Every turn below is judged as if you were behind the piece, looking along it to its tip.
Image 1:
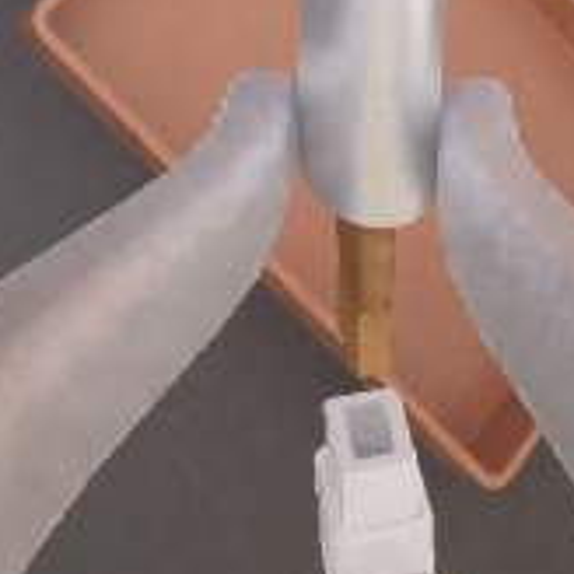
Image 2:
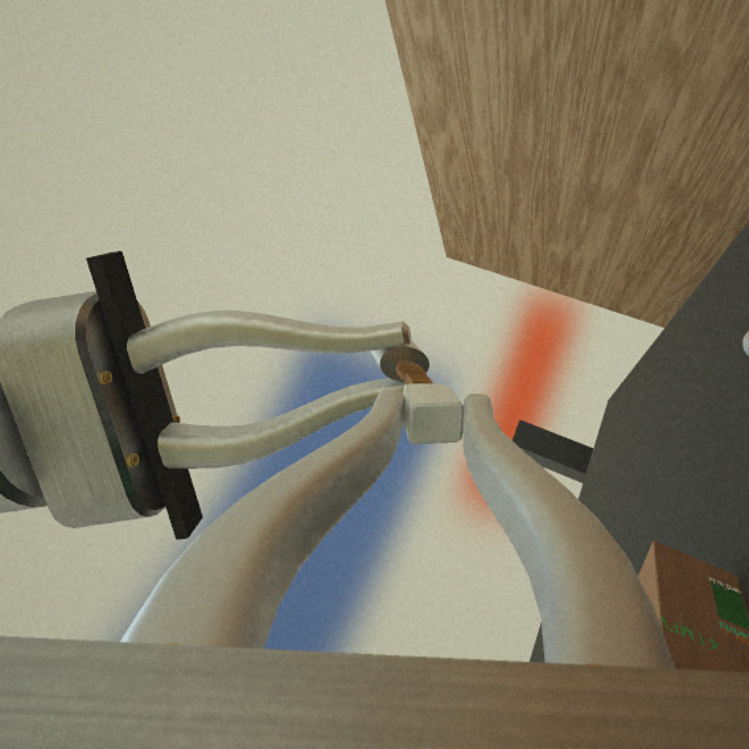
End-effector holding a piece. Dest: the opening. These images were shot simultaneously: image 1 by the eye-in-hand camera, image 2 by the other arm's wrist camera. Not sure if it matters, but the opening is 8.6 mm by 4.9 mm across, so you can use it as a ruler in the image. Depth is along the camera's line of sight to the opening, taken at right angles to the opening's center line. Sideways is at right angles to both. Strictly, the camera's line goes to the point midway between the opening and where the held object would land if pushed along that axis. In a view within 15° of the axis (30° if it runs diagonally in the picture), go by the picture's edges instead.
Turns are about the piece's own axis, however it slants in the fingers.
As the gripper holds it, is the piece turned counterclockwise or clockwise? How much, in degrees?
21 deg counterclockwise
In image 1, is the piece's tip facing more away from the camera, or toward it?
Away
